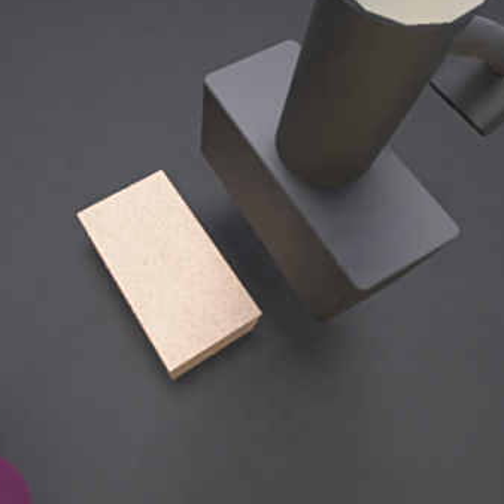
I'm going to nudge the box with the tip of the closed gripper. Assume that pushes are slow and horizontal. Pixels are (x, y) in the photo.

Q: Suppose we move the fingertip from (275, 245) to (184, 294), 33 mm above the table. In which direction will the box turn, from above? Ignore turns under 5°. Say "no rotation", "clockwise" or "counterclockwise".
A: clockwise
